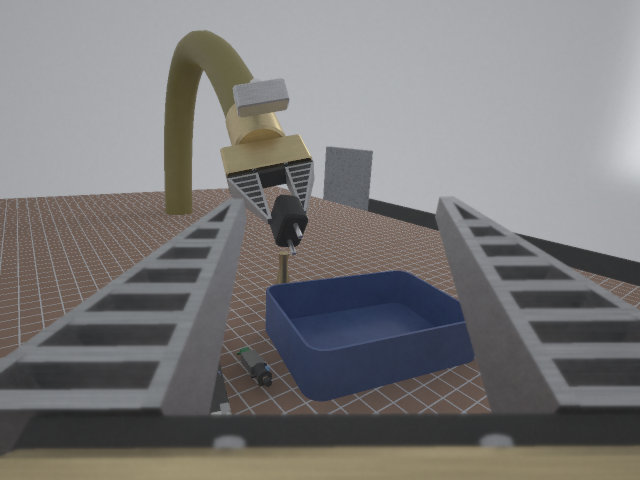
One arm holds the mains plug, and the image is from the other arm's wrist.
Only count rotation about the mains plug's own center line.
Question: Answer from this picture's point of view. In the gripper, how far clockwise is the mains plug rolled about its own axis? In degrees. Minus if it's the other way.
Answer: 22

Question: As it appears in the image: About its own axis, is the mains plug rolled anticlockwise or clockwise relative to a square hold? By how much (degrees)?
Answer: clockwise, 22°
